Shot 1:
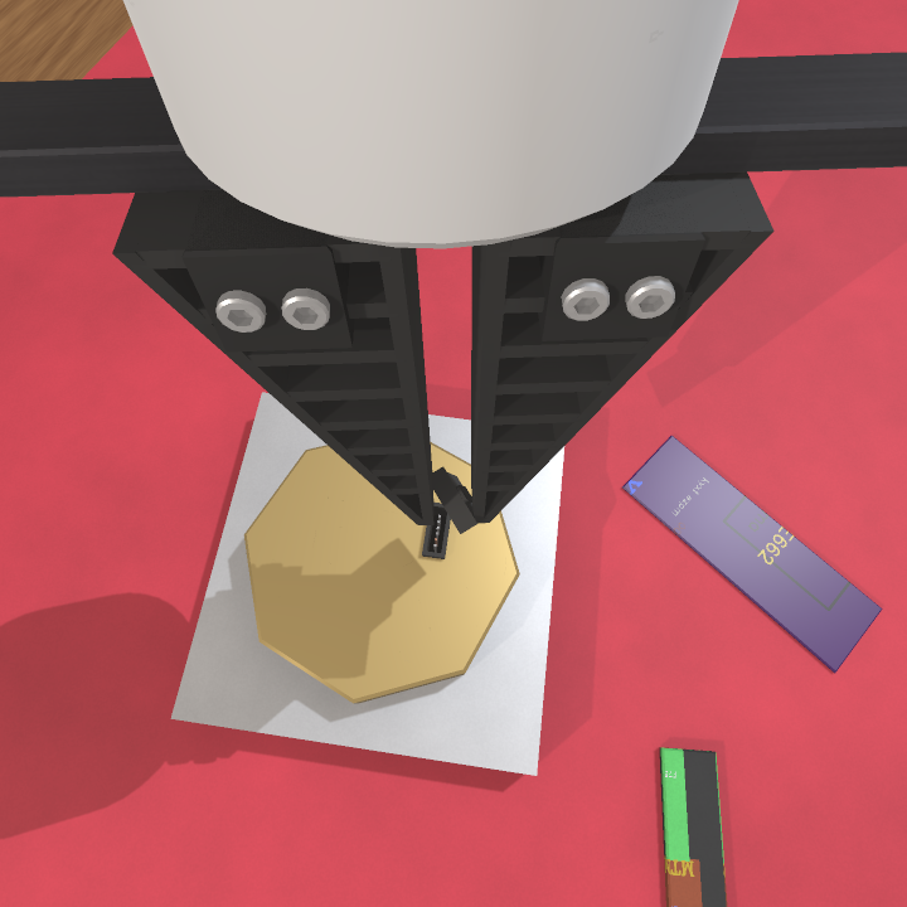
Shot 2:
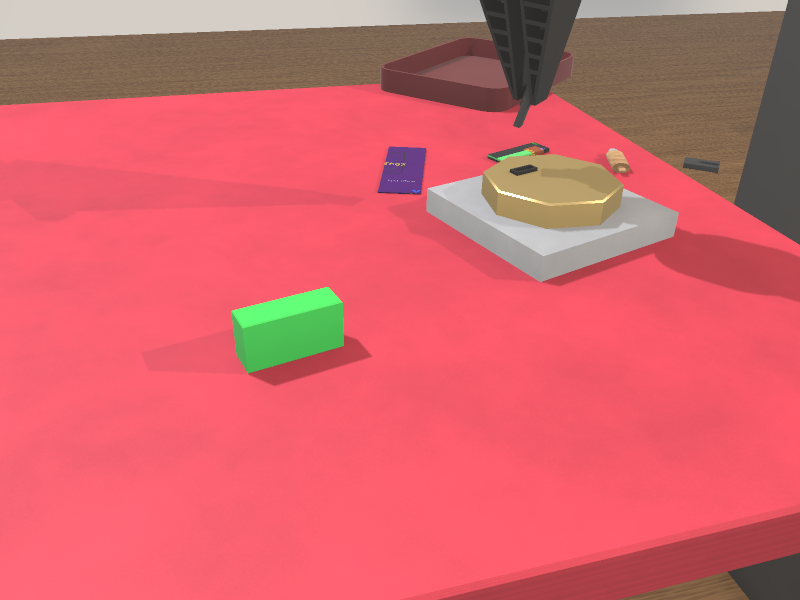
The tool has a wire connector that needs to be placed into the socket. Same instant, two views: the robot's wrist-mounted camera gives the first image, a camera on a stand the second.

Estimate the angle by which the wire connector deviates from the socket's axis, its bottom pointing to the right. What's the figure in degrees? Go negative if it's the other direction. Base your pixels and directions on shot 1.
8

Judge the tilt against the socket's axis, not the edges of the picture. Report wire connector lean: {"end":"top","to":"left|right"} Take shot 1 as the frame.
{"end":"top","to":"left"}

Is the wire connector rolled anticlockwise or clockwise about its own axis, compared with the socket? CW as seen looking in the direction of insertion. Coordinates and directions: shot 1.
Anticlockwise

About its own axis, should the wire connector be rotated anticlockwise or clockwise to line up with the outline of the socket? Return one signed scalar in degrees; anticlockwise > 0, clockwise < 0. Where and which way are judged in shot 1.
-39

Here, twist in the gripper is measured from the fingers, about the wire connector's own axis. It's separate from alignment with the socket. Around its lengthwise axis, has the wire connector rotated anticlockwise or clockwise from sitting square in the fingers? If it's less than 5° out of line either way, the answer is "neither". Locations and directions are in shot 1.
Anticlockwise

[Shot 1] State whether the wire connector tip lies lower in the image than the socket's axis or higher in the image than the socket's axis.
Higher

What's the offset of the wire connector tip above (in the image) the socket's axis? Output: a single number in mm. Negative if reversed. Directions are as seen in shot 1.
1.2

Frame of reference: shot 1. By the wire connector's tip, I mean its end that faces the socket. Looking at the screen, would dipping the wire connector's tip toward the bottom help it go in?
Yes

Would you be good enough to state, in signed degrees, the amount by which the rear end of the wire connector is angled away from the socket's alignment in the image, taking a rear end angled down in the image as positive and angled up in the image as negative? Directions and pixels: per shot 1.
+16°

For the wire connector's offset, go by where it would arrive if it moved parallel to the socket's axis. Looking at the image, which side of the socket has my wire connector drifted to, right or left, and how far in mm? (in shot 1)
Right, 7.8 mm
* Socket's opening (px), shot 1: (437, 529)
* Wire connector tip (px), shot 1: (463, 501)
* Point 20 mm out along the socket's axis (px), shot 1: (436, 512)
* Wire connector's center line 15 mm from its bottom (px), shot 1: (457, 500)
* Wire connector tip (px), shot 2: (517, 125)
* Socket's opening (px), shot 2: (523, 168)
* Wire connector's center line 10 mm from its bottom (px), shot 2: (523, 110)
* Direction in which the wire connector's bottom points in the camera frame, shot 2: [-0.31, 0.85, 0.42]
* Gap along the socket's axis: 27.2 mm
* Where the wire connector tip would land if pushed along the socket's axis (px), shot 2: (513, 165)
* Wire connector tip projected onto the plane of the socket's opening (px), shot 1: (461, 525)

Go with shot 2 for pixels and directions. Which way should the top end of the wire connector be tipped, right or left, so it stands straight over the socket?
It should be tipped left.

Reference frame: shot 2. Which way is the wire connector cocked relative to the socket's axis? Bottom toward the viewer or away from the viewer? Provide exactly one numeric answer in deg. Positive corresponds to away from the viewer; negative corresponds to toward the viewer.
-8

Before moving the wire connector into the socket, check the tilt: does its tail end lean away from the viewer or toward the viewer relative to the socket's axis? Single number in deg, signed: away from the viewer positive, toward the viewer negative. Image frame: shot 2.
8
